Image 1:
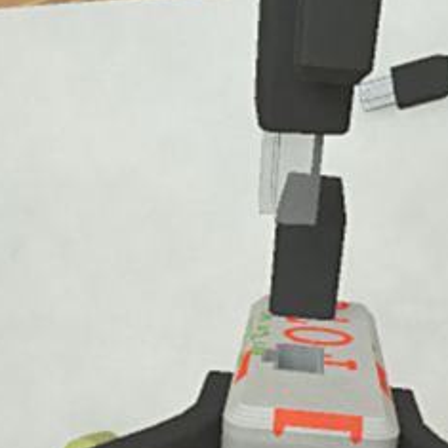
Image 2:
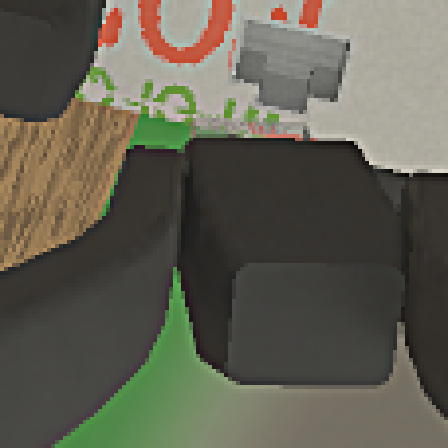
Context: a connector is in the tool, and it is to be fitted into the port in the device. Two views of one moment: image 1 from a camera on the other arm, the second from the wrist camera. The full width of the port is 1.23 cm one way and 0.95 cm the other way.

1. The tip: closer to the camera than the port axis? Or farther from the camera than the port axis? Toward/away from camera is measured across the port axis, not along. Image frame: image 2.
Farther
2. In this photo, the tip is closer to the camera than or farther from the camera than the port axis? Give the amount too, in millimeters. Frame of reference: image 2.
3.6 mm farther
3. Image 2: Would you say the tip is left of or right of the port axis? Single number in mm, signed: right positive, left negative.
-2.9
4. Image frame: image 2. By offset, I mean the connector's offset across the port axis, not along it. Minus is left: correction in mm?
2.9 mm
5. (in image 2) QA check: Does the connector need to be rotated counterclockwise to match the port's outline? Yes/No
No
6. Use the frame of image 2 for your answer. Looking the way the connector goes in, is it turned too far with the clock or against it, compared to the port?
Against it
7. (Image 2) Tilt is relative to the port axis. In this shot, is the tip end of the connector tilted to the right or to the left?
It's tilted to the left.
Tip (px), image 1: [291, 210]
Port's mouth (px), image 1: [299, 358]
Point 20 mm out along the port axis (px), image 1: [310, 245]
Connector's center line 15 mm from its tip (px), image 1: [299, 117]
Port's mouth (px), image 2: [291, 61]
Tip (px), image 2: [245, 149]
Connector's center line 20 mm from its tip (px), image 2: [274, 224]
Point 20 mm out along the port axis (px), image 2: [282, 109]
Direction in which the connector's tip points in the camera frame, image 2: [-0.11, -0.40, 0.91]
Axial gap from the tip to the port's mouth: 24.8 mm
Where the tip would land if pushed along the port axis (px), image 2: [260, 85]
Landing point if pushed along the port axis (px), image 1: [279, 350]
